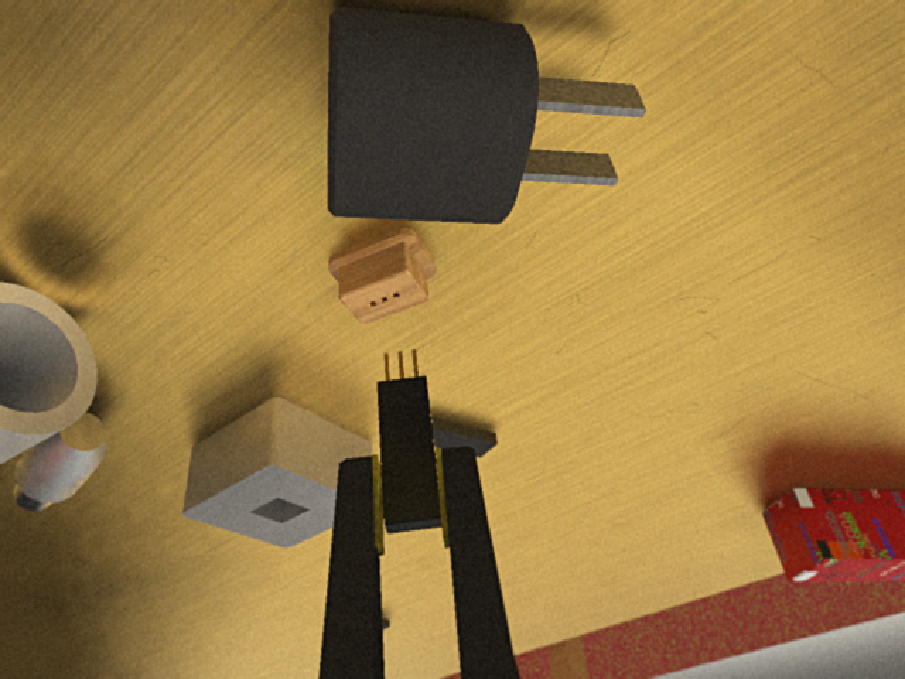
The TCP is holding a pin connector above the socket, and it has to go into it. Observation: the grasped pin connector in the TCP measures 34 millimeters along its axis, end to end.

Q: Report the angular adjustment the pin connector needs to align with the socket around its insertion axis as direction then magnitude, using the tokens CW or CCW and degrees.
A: CCW 20.6
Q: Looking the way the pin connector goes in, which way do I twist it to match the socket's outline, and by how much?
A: Counterclockwise, 20.6°
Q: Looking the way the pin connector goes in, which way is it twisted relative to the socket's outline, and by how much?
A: Clockwise, 20.6°
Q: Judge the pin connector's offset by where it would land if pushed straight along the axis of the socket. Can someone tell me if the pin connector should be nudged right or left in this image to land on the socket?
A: It should be nudged left.
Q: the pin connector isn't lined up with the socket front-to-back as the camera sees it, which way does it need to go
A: back, away from the camera
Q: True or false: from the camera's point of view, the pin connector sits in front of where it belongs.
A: True
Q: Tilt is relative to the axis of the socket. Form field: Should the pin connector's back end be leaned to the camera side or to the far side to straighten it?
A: The back end should be leaned 2.6° to the far side.
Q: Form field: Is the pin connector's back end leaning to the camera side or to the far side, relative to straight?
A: The back end leans 2.6° to the camera side.
